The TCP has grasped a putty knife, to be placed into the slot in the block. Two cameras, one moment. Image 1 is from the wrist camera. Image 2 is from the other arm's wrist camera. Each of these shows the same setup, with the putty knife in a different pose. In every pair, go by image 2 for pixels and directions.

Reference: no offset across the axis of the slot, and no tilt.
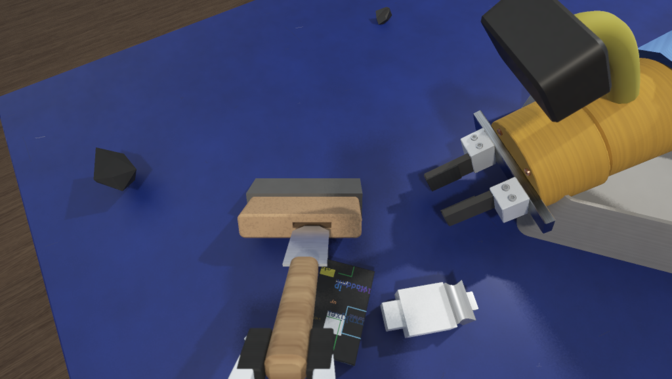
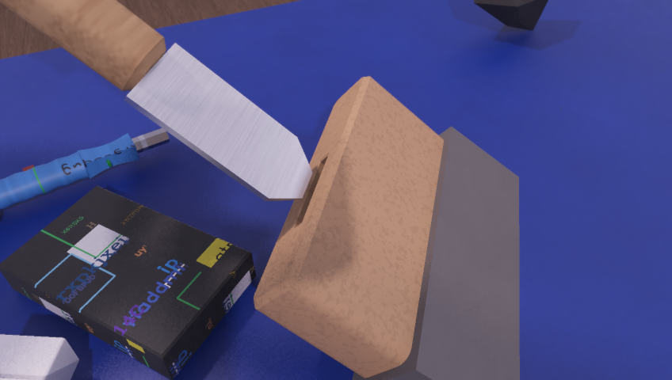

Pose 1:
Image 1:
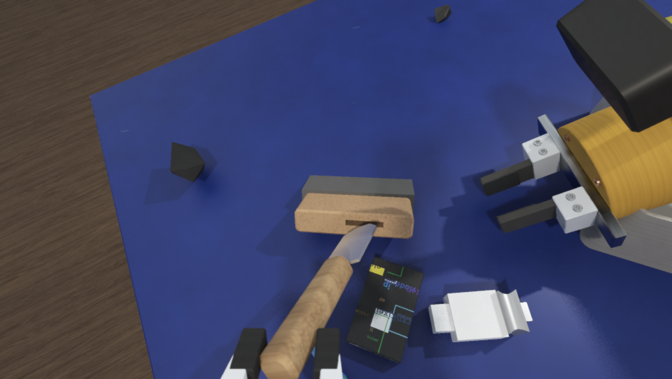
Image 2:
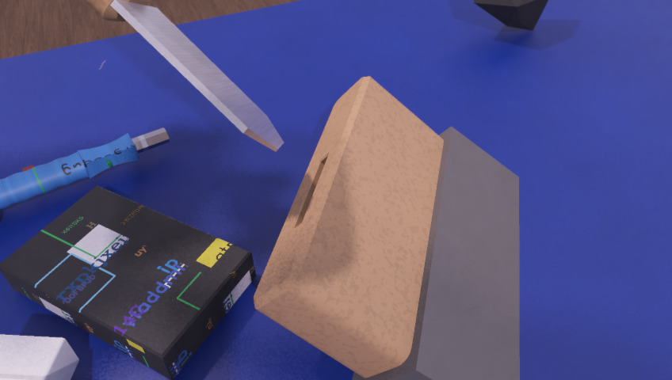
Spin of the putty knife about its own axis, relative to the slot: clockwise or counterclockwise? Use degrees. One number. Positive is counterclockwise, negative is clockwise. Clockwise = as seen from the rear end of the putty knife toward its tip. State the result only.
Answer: +29
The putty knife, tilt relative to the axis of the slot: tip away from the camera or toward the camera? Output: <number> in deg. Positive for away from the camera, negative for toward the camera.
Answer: -9
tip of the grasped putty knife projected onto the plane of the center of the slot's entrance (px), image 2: (323, 179)

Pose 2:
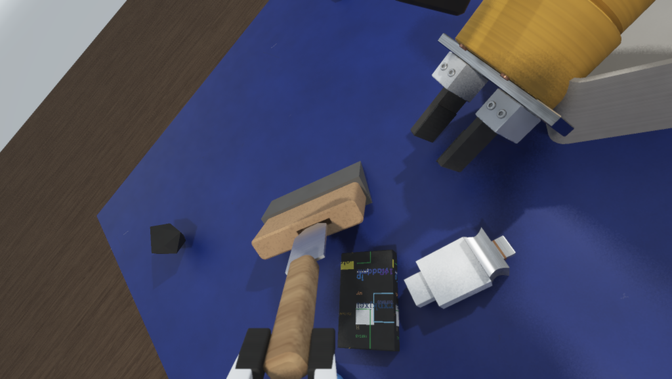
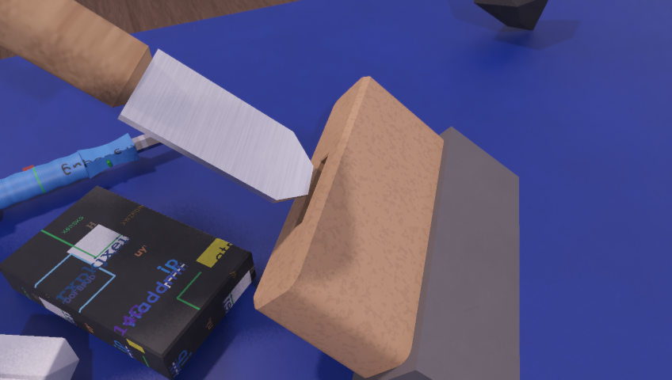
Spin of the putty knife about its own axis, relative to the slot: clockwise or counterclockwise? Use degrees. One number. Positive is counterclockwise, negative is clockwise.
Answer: +1
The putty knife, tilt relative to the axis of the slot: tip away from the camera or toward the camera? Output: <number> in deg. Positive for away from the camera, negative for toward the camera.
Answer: +5
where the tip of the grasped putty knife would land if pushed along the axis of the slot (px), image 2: (315, 185)

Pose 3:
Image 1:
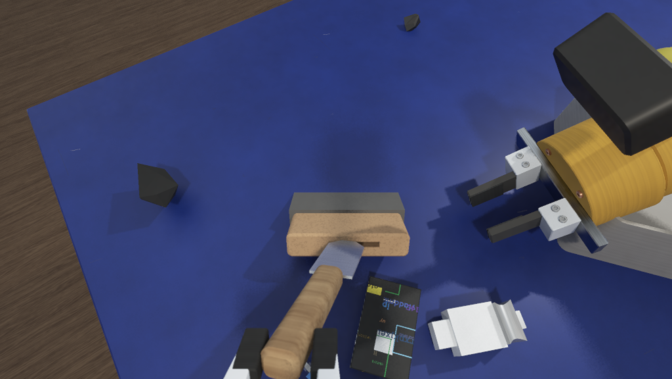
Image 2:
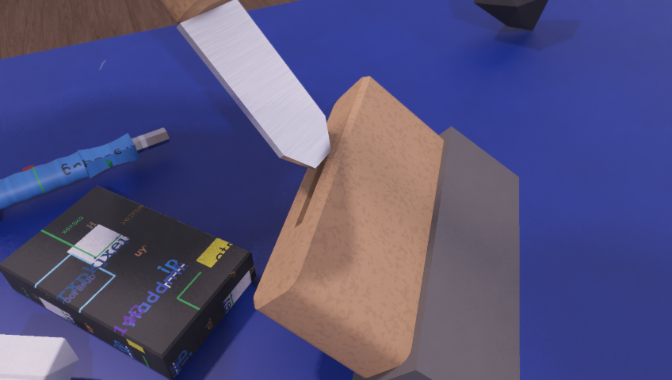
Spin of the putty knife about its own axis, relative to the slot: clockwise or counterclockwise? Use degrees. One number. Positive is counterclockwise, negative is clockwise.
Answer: 0
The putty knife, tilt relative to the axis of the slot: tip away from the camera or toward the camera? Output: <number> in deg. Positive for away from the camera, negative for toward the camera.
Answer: -6
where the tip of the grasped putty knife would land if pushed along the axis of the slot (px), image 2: (326, 163)

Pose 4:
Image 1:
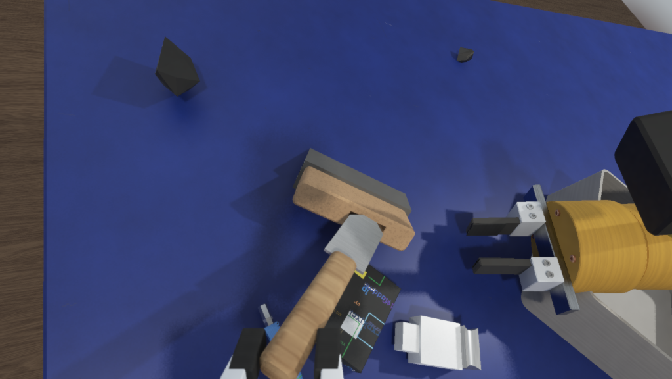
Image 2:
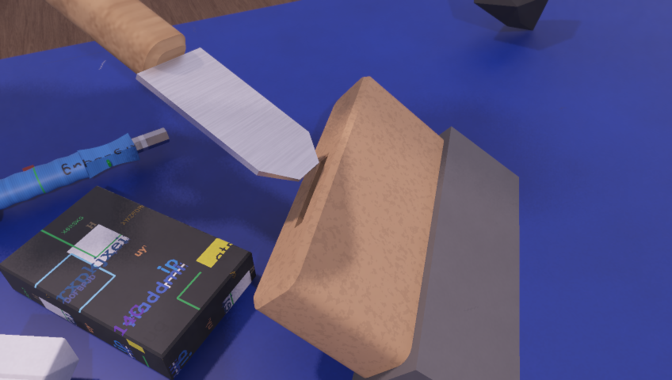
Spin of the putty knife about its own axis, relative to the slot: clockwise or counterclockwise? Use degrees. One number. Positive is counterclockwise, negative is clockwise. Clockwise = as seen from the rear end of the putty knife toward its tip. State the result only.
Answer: +2
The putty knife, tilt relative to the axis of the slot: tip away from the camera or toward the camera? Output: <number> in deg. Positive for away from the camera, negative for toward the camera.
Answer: -23
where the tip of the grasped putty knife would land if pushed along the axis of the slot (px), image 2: (320, 180)
